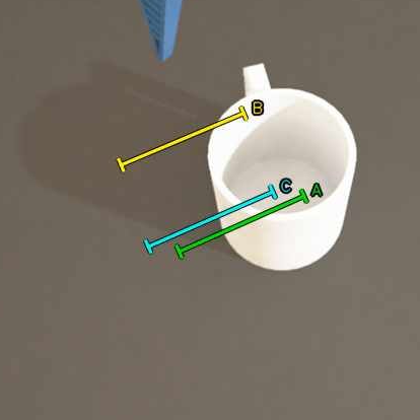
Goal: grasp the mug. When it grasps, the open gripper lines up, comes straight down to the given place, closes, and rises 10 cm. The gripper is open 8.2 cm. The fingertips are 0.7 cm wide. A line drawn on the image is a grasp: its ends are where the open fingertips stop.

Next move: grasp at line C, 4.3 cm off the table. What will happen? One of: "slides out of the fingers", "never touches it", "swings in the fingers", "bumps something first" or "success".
success
